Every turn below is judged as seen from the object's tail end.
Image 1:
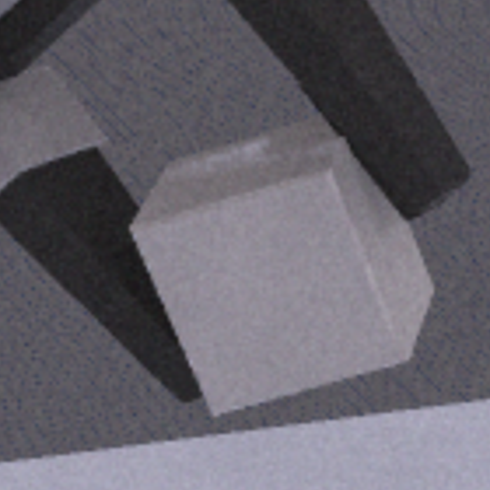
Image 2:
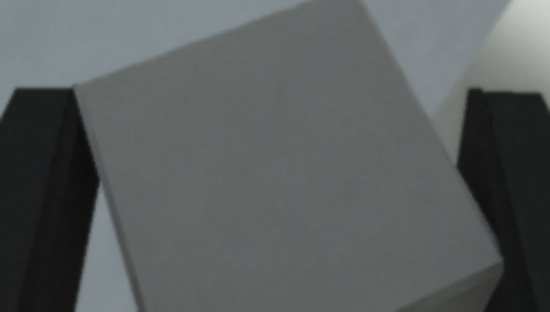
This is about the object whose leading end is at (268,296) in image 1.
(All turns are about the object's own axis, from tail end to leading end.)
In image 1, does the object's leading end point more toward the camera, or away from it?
toward
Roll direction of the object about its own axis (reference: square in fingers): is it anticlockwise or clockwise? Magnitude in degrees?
anticlockwise, 23°
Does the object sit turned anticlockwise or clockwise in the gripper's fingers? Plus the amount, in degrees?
anticlockwise, 23°
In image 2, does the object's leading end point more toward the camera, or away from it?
away
